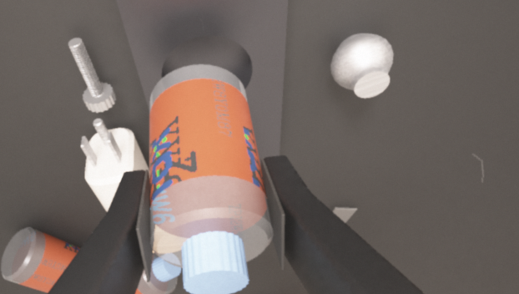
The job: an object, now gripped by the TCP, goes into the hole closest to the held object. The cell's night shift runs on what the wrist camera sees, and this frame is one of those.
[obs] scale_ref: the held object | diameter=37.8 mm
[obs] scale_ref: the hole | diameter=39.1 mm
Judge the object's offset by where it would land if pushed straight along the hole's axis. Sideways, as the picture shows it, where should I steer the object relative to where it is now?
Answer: Further right
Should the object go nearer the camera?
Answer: No
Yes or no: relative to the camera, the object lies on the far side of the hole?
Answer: No
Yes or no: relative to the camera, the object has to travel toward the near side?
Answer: No
